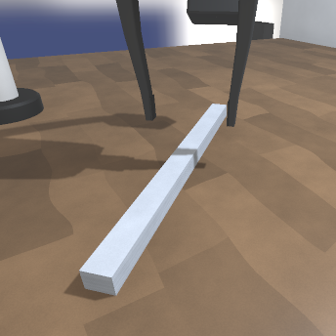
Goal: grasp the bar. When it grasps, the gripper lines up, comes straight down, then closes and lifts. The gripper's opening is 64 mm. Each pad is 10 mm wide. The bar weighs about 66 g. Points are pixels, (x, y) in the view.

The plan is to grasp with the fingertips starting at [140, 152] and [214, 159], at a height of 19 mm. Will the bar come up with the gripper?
No
